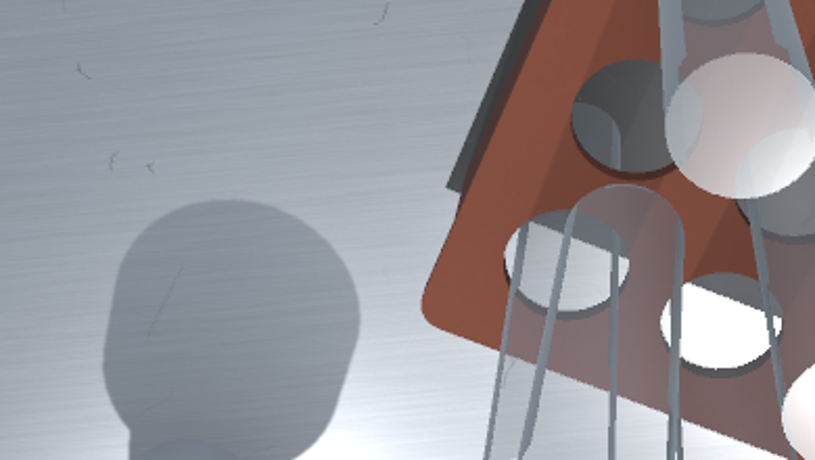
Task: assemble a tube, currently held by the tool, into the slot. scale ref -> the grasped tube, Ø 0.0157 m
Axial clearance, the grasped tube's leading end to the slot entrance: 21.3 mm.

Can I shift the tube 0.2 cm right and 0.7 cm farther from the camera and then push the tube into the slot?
No. That move goes the wrong way. Swing the tube's rear end 2.9° right, pivoting on its leading end. Move the tube 0.2 cm right and 0.7 cm closer to the camera. Then guide it straight in.

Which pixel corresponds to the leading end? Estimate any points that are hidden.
(624, 234)

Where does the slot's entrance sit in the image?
(636, 121)

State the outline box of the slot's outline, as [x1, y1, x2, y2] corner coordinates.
[570, 59, 702, 181]

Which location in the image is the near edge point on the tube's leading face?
(624, 185)

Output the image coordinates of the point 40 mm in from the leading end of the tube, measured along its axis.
(603, 410)

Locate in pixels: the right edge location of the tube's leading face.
(678, 235)

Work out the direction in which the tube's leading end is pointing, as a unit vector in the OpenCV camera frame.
[0.06, -0.43, 0.90]

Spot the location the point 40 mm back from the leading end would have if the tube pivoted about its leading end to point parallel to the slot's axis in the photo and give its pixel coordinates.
(622, 411)

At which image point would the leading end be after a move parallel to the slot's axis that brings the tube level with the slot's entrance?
(625, 165)
